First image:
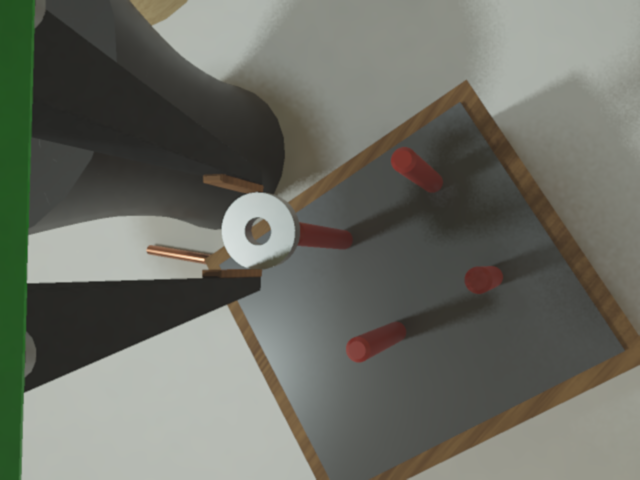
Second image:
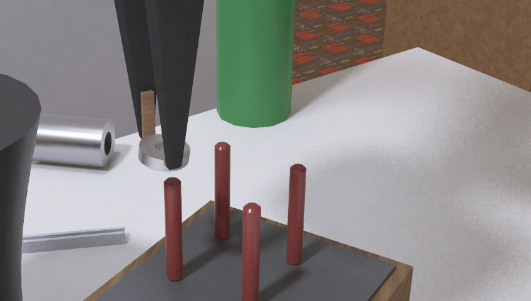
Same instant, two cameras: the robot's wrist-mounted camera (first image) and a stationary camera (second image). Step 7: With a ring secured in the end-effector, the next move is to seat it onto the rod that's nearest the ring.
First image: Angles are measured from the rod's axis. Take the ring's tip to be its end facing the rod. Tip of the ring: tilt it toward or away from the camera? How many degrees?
Toward, 7°
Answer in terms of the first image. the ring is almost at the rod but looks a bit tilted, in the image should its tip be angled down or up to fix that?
its tip should be angled down.
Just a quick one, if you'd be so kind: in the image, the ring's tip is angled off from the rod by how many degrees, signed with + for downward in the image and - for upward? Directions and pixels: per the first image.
-5°
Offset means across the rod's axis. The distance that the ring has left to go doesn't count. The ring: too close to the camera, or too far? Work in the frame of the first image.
Too far
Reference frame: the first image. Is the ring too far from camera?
Yes
